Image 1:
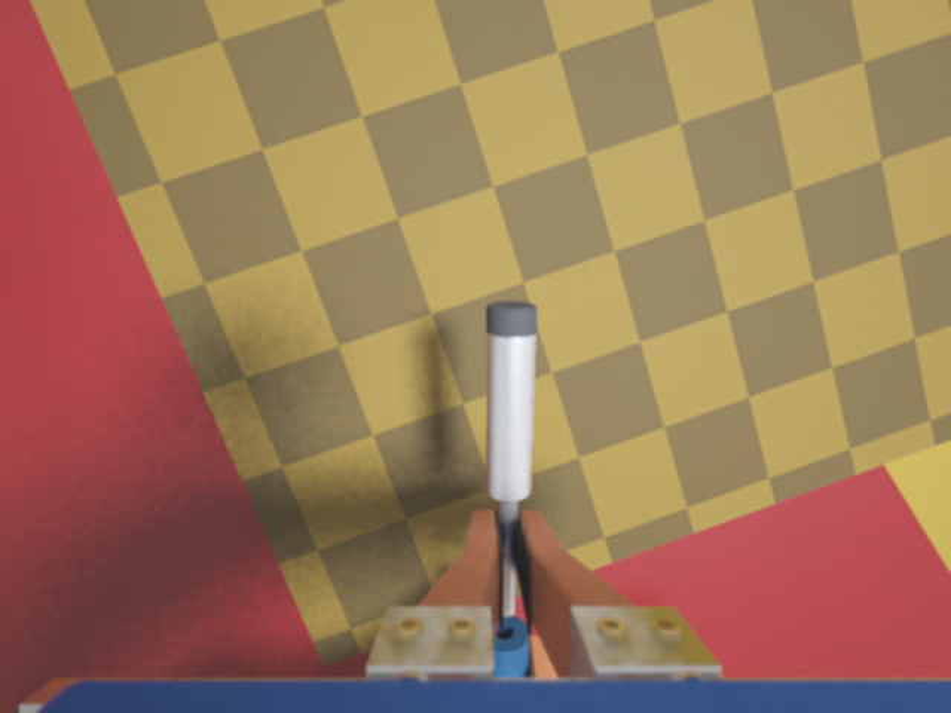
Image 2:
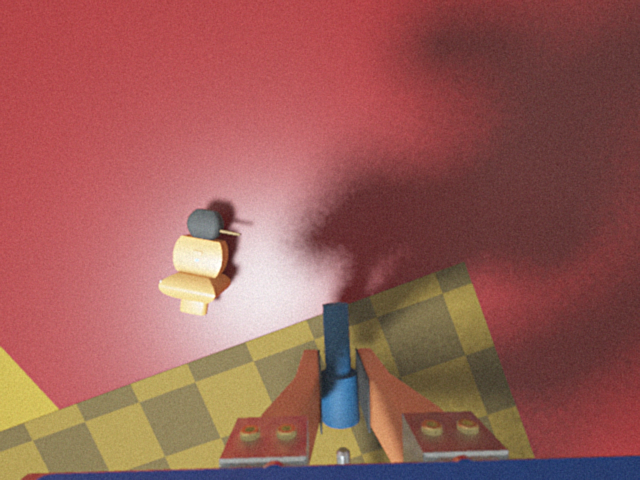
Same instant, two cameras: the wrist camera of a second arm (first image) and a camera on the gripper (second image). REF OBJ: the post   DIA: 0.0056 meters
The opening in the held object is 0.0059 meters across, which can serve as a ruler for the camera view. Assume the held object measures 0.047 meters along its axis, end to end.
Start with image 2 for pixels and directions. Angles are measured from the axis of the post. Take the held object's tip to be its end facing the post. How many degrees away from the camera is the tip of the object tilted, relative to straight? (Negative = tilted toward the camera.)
-2°
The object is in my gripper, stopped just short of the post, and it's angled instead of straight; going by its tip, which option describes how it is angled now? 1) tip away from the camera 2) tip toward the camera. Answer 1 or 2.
2
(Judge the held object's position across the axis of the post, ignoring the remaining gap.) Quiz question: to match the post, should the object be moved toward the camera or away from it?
Toward it
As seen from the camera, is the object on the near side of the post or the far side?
far
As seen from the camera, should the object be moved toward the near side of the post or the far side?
near
